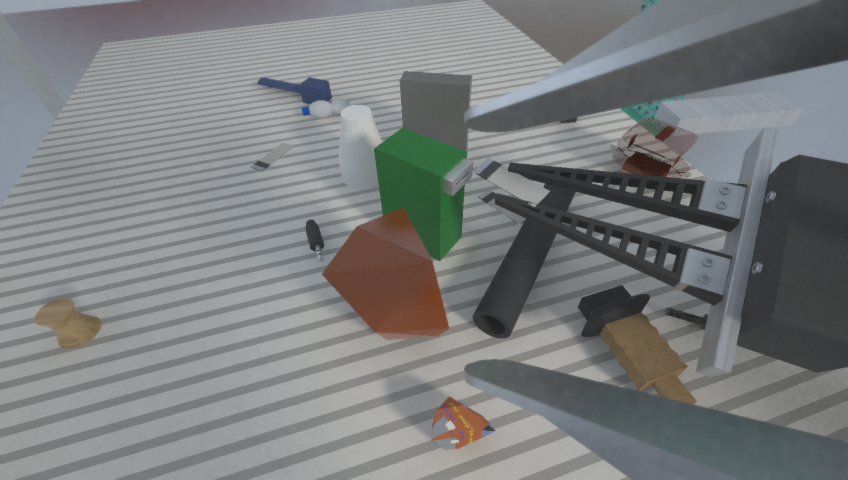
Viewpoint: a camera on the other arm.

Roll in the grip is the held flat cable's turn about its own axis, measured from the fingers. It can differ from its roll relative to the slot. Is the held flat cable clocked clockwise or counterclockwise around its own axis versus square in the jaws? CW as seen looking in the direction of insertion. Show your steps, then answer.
Across its tip, its midline runs from (473, 171) to (488, 158)
Square in the fingers, that would run from (473, 173) to (488, 156)
So it's rolled about 10° clockwise
Answer: Clockwise
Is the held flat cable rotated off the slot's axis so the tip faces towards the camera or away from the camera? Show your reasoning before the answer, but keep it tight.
If it were straight, the held flat cable would be seen about 69° from end-on
It's seen about 59° from end-on
Its tail end leans 69 - 59 = 10° towards the camera, so its tip points away from the camera
Answer: Away
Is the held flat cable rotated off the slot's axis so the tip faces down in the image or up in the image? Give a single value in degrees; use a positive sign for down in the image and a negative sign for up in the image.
-7
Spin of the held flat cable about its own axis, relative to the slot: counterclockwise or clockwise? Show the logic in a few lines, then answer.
Across its tip, its midline runs from (473, 171) to (488, 158)
Matched to the slot, that would run from (473, 169) to (488, 160)
So it's rolled about 14° counterclockwise
Answer: Counterclockwise
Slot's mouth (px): (462, 178)
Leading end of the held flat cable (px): (481, 164)
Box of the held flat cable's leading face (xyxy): [473, 157, 488, 172]
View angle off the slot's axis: 67°
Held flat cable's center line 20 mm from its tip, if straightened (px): (512, 177)
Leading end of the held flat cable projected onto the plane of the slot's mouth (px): (470, 160)
